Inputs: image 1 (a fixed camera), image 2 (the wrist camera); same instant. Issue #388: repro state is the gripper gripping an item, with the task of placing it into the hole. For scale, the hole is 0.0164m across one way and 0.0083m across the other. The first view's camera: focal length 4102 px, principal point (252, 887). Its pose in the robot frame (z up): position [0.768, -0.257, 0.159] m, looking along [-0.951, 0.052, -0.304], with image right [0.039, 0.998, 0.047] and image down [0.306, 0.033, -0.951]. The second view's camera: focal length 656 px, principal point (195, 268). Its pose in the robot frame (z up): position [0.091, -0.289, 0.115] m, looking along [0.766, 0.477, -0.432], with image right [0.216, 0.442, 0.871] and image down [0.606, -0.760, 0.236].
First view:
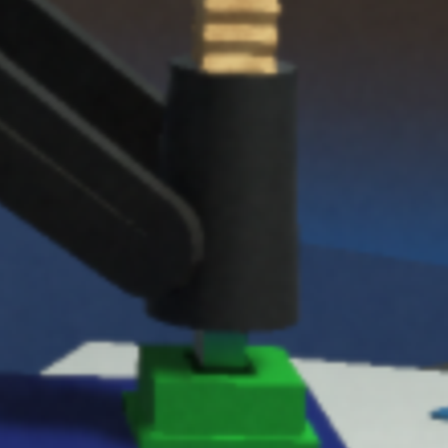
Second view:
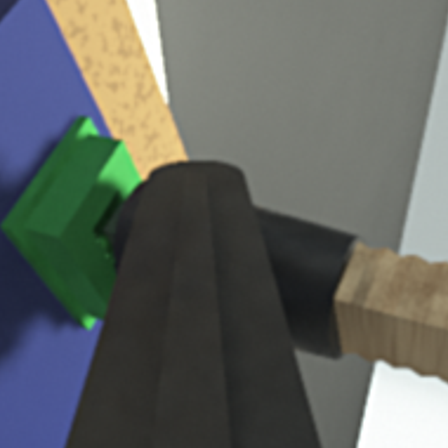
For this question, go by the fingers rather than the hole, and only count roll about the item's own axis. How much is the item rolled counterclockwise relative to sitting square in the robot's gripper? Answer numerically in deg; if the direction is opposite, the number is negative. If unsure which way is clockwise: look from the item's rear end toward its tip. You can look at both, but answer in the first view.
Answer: 30
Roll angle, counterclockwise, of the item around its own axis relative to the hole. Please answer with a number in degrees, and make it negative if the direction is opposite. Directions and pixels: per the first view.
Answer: 0
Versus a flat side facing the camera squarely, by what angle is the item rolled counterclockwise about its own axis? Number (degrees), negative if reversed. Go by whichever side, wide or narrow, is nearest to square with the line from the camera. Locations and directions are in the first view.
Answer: 6
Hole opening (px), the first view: (220, 364)
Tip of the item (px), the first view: (219, 359)
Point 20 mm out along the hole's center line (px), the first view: (226, 226)
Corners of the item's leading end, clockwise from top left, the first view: (194, 350), (234, 351), (244, 368), (203, 367)
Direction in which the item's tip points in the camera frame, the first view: [-0.05, 0.95, 0.30]
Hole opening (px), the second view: (122, 239)
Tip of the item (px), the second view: (124, 240)
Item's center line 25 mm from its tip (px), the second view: (248, 273)
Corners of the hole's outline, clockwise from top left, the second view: (117, 193), (146, 247), (126, 281), (94, 229)
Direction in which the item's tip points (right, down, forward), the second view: [-0.87, -0.24, 0.43]
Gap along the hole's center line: 0.7 mm
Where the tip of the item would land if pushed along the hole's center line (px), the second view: (121, 239)
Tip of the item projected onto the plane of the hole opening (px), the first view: (219, 364)
